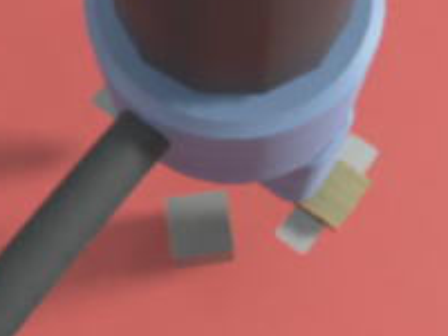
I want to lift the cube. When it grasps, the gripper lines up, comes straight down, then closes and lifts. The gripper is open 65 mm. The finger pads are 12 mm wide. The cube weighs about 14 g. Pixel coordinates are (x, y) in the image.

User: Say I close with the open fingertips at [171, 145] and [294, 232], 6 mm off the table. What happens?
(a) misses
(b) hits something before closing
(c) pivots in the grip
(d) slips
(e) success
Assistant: d
